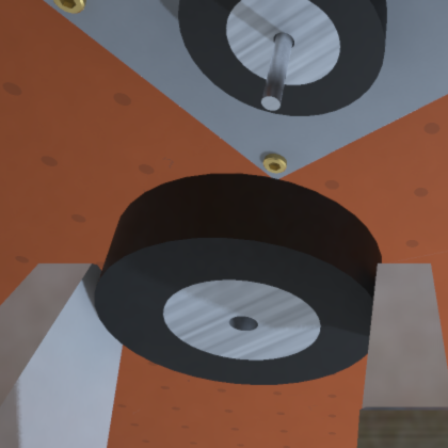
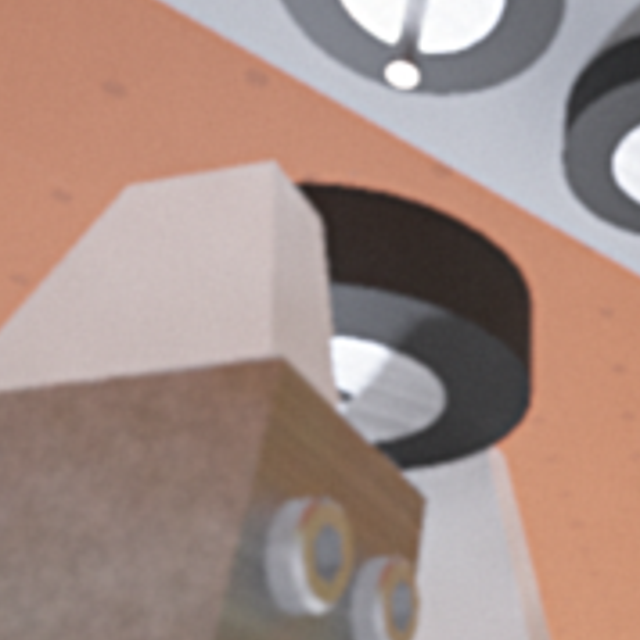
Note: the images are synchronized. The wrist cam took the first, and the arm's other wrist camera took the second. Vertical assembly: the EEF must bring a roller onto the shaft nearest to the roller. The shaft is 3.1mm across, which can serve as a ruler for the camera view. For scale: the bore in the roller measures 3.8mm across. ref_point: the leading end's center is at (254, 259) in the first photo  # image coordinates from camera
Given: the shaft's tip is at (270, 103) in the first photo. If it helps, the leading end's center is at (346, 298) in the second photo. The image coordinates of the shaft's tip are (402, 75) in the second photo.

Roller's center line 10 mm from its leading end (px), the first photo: (244, 317)
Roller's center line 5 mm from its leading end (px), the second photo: (340, 341)
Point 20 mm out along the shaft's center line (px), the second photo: (375, 205)
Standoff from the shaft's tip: 31 mm
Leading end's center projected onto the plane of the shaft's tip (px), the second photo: (391, 88)
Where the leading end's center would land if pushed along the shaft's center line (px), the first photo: (282, 112)
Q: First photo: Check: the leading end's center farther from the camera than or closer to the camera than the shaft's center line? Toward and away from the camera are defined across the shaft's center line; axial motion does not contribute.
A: Farther
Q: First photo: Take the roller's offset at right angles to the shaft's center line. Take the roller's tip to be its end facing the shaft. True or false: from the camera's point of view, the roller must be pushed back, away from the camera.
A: False
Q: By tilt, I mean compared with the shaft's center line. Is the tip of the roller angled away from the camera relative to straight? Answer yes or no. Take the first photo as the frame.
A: yes
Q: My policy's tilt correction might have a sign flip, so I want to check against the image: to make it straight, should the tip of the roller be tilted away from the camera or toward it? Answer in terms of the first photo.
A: The tip should be tilted toward the camera.
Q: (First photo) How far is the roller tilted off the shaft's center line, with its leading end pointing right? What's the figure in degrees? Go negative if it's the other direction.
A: -1
